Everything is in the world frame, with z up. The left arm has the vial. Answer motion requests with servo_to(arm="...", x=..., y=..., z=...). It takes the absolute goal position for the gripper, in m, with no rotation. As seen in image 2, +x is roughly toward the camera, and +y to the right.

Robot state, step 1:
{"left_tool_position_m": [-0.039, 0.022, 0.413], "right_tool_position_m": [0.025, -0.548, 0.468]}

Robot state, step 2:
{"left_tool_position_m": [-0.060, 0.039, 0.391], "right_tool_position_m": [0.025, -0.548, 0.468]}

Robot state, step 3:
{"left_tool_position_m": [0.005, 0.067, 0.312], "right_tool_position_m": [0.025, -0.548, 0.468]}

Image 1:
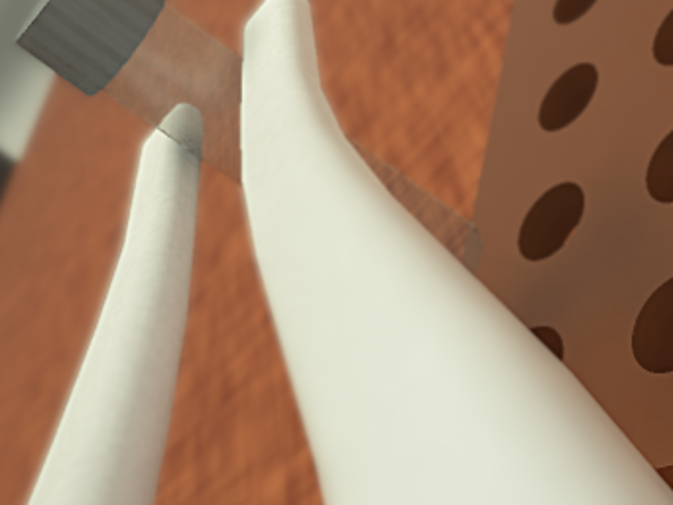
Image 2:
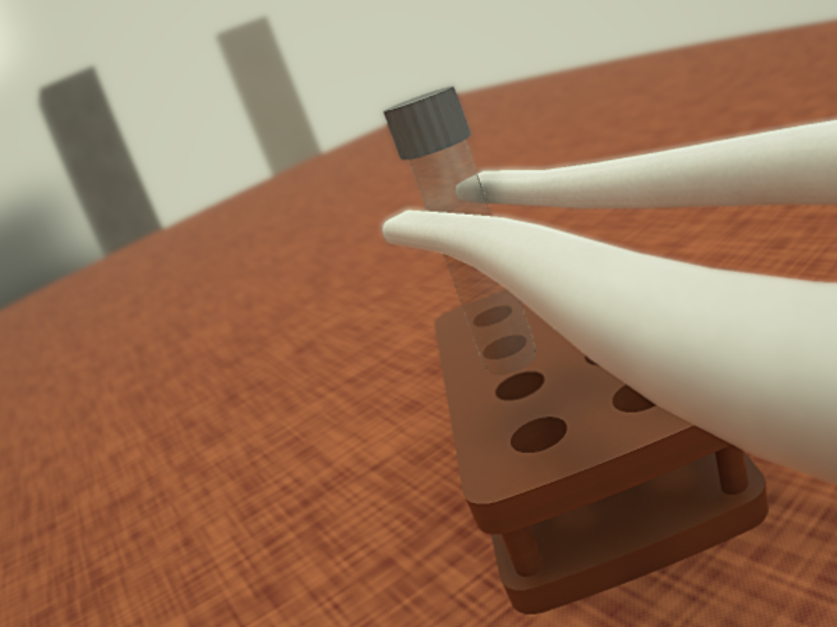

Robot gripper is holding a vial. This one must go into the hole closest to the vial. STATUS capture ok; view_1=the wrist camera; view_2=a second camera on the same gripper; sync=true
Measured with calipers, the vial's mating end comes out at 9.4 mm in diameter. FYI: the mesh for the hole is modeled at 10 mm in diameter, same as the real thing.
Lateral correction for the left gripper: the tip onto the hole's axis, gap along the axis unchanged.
servo_to(arm="left", x=0.011, y=0.067, z=0.312)
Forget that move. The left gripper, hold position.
servo_to(arm="left", x=0.005, y=0.067, z=0.312)
